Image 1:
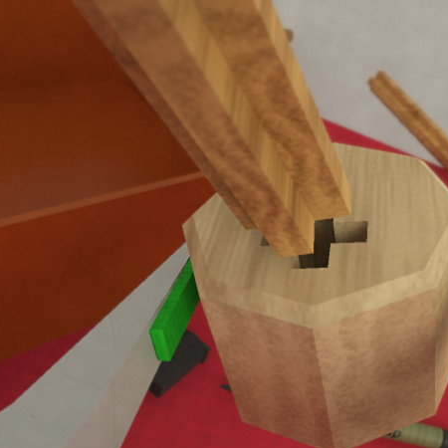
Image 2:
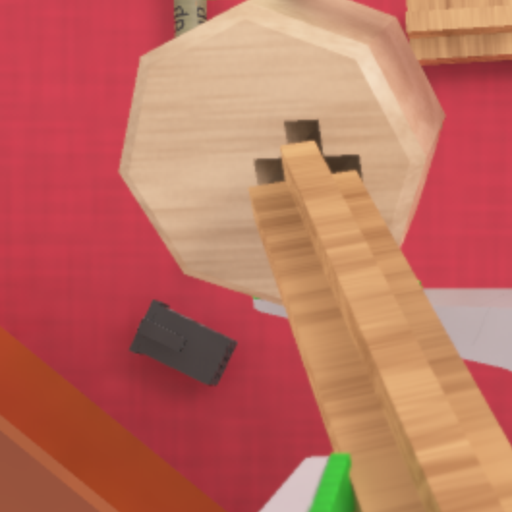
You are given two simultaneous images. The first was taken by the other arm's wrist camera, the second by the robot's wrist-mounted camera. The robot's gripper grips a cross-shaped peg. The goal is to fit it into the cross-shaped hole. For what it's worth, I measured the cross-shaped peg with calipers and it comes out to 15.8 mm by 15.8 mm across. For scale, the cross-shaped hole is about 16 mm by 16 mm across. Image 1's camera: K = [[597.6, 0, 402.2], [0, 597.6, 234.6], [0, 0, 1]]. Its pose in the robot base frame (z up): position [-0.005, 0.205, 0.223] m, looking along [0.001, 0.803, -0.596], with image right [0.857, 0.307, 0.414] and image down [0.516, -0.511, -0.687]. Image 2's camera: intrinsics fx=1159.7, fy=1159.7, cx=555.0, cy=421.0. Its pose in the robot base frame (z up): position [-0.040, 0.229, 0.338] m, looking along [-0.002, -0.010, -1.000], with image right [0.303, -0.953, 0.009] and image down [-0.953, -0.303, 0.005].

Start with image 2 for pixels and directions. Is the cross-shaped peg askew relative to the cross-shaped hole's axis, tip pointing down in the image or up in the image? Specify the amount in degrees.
Up, 7°
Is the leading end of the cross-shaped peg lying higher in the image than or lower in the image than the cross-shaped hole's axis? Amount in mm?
Lower, 1.8 mm
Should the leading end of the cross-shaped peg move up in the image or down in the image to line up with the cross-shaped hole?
Up
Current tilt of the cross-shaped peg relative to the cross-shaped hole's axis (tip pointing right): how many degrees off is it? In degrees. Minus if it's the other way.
-20
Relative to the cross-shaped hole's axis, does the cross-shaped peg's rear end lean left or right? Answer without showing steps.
Right
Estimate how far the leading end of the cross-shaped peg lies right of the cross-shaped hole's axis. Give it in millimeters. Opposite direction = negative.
0.2
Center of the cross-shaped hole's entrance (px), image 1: (315, 233)
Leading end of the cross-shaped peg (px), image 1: (298, 208)
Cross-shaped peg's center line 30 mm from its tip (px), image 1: (208, 54)
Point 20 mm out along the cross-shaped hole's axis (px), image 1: (296, 115)
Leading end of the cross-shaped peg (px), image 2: (305, 194)
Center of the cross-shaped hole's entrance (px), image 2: (308, 173)
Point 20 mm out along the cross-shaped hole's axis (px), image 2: (279, 211)
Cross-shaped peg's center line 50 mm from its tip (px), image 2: (379, 360)
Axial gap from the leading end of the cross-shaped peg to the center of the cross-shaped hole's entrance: 4.8 mm
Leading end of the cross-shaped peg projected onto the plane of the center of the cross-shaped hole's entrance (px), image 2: (311, 185)
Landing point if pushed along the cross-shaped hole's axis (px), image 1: (302, 234)
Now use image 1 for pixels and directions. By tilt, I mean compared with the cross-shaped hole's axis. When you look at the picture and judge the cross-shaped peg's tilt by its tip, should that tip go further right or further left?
The tip should go further left.
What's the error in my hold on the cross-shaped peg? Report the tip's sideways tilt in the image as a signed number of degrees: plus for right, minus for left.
12°
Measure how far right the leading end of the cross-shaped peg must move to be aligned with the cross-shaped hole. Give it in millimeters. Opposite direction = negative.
1.8
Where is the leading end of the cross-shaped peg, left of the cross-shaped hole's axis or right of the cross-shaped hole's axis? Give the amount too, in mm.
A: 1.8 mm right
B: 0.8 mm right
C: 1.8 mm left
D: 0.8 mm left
C
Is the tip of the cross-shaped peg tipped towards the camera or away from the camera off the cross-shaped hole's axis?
Away
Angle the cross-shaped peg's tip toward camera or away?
toward
